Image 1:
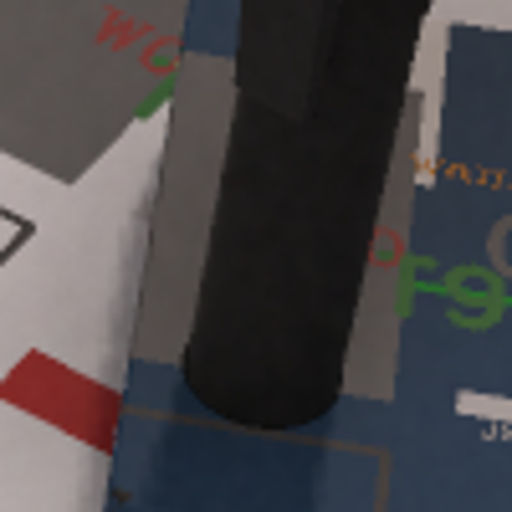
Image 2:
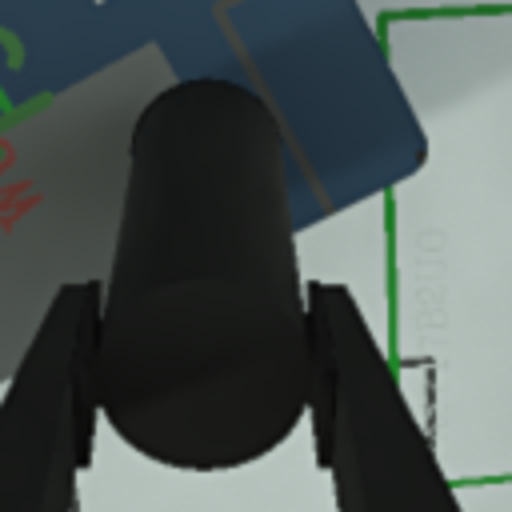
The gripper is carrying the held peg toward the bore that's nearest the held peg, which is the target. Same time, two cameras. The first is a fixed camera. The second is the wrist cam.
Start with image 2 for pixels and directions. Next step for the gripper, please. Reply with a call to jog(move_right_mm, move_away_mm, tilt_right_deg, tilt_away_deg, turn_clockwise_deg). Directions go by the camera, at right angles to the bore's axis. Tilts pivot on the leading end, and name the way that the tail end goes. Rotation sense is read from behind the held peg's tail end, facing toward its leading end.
jog(-0.3, 0.2, 0, 0, 0)
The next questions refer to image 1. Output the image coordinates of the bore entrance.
(262, 370)
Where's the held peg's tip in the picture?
(262, 371)
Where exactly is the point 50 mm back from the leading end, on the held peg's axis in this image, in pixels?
(311, 137)
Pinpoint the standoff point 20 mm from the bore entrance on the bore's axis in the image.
(280, 280)
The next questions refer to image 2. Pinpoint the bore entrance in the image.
(206, 151)
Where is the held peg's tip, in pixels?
(207, 151)
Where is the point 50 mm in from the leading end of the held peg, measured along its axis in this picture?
(205, 271)
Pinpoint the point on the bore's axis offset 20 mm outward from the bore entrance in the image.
(206, 192)
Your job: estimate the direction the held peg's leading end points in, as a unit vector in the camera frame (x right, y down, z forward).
[0.01, -0.43, 0.90]
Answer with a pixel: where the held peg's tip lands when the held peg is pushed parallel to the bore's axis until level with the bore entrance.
(207, 150)
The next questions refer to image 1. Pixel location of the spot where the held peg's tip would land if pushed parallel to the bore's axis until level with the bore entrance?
(262, 372)
